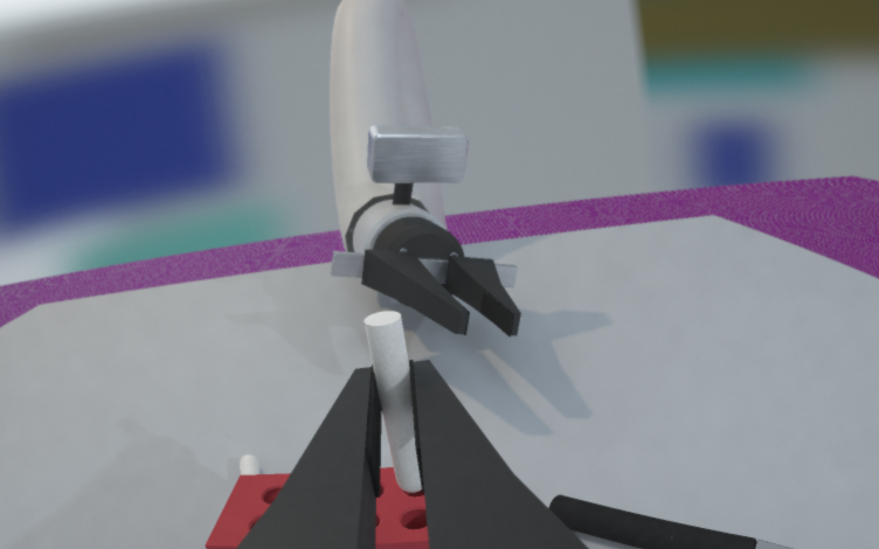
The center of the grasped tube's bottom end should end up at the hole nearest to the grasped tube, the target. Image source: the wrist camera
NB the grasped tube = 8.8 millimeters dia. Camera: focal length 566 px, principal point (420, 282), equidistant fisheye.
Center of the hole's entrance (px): (416, 517)
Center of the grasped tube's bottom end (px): (414, 488)
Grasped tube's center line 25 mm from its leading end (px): (400, 414)
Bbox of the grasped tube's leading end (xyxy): [407, 484, 421, 493]
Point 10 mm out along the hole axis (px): (411, 490)
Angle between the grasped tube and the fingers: 90 degrees
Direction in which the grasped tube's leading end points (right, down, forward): [0.14, 0.94, 0.32]
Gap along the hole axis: 11.3 mm
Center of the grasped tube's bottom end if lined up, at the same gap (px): (410, 487)
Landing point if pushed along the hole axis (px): (419, 518)
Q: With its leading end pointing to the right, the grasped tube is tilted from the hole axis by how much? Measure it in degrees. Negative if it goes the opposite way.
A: +1
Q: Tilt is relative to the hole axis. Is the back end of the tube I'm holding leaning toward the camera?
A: Yes.
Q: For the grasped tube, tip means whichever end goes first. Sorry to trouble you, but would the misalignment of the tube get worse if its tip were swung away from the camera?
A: Yes
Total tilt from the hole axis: 3 degrees
